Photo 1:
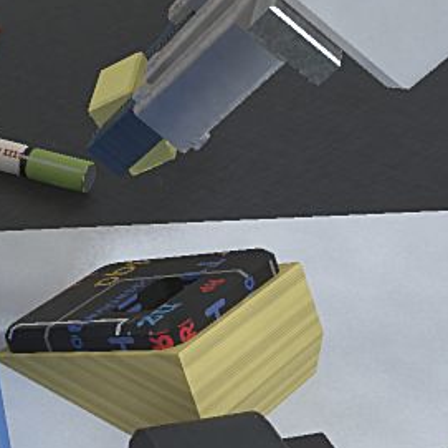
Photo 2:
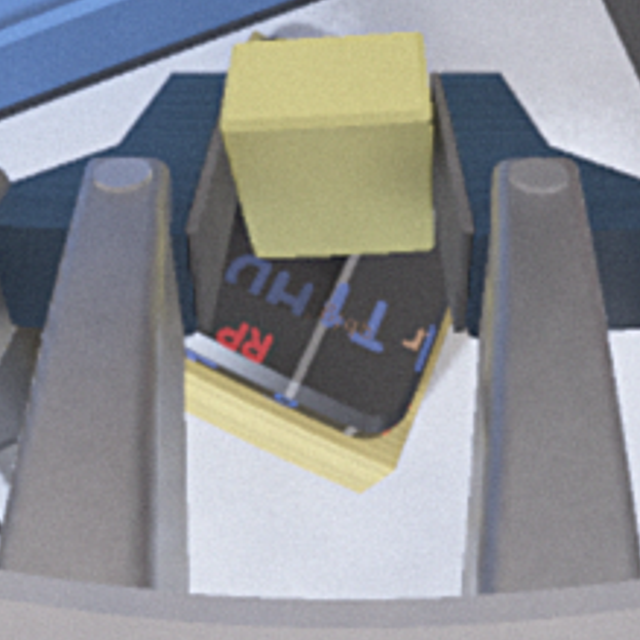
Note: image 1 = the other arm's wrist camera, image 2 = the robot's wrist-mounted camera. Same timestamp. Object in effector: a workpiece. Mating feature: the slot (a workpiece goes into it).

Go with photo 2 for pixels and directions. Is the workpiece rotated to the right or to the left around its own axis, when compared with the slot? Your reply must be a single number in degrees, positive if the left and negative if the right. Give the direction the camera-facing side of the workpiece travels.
-21.4
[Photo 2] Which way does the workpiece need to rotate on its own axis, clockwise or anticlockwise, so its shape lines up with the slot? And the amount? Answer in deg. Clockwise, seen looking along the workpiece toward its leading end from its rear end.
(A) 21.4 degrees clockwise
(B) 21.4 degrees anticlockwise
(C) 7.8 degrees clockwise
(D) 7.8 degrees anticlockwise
A
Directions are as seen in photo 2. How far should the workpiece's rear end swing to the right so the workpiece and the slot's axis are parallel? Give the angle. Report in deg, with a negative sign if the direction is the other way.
20.4
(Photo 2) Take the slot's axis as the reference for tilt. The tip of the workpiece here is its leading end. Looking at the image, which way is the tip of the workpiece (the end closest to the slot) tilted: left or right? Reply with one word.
right
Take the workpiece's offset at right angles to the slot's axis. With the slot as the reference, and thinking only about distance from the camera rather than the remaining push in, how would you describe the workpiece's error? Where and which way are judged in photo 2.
Closer to the camera than the target
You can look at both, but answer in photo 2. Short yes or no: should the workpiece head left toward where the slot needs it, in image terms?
Yes
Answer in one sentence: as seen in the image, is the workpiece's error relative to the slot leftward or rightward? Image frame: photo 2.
Its error is rightward.
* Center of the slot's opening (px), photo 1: [156, 293]
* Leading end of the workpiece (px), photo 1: [159, 146]
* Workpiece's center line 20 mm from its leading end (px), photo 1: [116, 83]
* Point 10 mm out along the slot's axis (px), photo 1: [144, 256]
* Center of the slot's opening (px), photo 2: [270, 252]
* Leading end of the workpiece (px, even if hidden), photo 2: [344, 213]
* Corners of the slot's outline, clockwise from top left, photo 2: [227, 183], [353, 246], [316, 324], [183, 257]
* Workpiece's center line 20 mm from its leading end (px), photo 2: [326, 83]
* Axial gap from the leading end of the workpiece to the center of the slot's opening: 35.2 mm
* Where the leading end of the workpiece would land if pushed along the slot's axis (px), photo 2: [285, 328]
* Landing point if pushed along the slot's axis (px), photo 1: [205, 279]
